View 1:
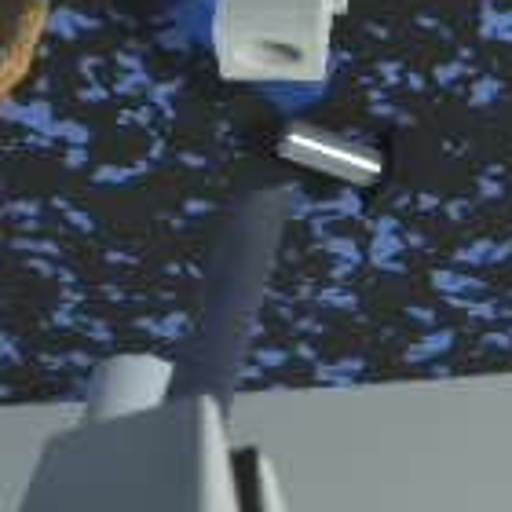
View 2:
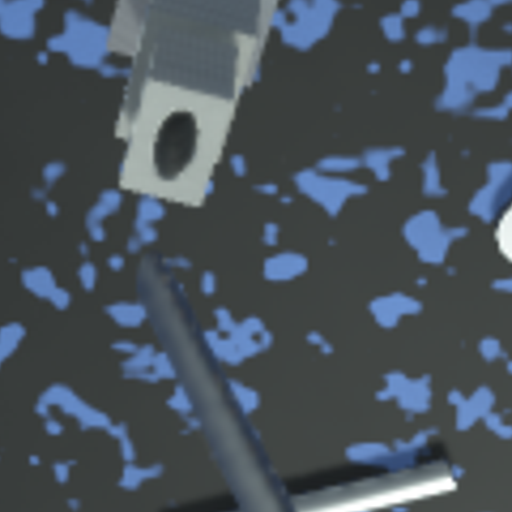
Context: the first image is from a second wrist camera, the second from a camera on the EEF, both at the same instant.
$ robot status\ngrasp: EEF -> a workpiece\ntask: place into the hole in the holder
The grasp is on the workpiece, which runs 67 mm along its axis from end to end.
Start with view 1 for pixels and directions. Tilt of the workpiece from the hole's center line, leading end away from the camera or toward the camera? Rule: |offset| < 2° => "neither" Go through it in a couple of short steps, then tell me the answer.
If it were straight, the workpiece would be seen about 55° from end-on
It's seen about 31° from end-on
Its tail end leans 55 - 31 = 24° toward the camera, so its leading end points away from the camera
Answer: away
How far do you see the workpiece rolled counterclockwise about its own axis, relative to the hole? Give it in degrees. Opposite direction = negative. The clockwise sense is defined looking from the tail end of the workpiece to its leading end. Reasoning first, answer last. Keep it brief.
Across its leading end, its midline runs from [235, 206] to [287, 194]
Matched to the hole, that would run from [233, 199] to [288, 201]
So it's rolled about 17° counterclockwise
Answer: 17
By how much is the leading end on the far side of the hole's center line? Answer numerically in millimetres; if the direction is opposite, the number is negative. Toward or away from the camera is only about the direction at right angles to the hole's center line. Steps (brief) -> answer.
View 1: leading end at [261, 200], hole at [268, 55]
View 2: leading end at [152, 279], hole at [174, 144]
Let g be the gap along the axis, d the offset away from view 1's camera, and s the offset to the right in view 1
s ≈ 2.2 mm
In view 1 it looks 20.0 mm out along the axis: 0.74 g + 0.67 d - 0.01 s = 20.0
In view 2 it looks -0.1 mm across the axis (right is positive): -0.95 d - 0.32 s = -0.1
Solving: g = 27.6 mm, d = -0.6 mm
Answer: -0.6
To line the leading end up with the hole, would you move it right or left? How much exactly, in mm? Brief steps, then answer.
Leading end at [261, 200], hole at [268, 55]
Gap along the axis ≈ 27.5 mm
Pushed straight in, it lands at [283, 54]
Its miss has a component of 14.3 px right
Scale that way ≈ 6.55 px/mm
Offset = 14.3 / 6.55 = 2.2 mm
Answer: 2.2 mm left
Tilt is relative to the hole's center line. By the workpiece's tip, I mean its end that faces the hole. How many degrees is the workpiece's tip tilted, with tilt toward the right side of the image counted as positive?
5°
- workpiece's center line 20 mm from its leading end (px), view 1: [235, 279]
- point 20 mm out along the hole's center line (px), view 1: [252, 158]
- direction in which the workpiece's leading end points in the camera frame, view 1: [0.27, -0.51, 0.82]
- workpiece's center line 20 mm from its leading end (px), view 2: [211, 398]
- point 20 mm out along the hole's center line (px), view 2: [161, 227]
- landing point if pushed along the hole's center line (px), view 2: [171, 160]
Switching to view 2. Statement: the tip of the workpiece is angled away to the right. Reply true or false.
false
